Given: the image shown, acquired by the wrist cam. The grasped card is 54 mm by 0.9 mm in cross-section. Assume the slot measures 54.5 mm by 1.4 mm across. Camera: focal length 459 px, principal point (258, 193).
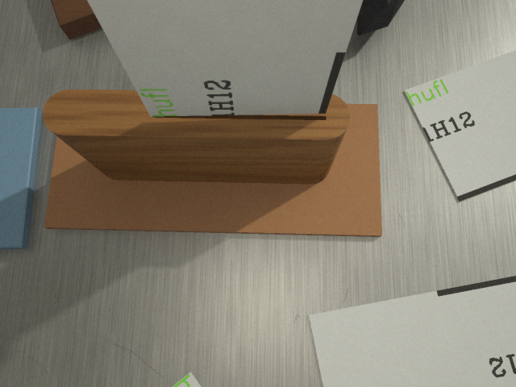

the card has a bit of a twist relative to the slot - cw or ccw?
ccw

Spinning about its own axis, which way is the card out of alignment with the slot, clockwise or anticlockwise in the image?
It's out anticlockwise.

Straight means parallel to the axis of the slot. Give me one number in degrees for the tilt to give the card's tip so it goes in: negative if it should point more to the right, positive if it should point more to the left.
-2°

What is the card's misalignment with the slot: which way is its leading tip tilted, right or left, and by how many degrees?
Left, 2 degrees
